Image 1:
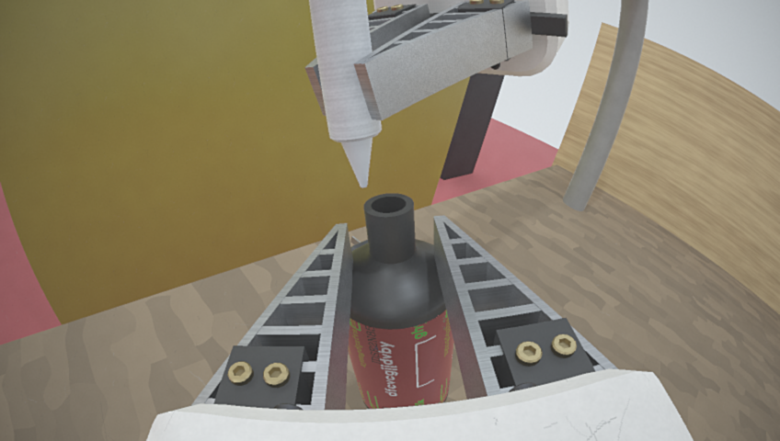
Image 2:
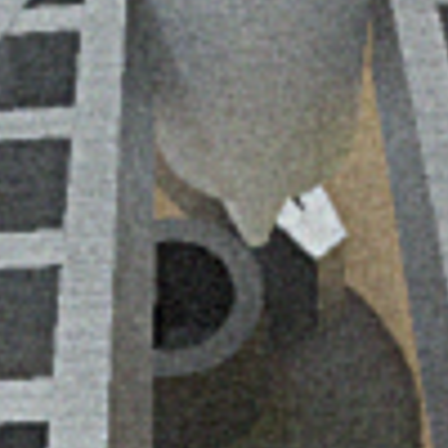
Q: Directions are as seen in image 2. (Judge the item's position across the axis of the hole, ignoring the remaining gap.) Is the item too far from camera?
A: Yes
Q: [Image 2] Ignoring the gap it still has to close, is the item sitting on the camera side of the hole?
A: No
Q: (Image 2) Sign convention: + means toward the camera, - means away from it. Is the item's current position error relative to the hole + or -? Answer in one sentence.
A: The error is -.
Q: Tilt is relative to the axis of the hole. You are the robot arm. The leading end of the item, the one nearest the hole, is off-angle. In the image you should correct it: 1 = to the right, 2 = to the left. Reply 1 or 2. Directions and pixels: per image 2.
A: 1
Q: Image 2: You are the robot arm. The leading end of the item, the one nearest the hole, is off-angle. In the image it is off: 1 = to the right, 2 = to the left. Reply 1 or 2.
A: 2
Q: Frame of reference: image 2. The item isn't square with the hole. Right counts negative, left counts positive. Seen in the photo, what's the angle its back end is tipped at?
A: -3.0°
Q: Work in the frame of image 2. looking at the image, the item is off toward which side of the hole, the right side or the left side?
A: the right side
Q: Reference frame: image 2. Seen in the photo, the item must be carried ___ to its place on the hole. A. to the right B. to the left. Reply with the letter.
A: B
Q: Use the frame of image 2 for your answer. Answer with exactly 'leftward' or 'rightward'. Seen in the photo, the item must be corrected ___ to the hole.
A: leftward
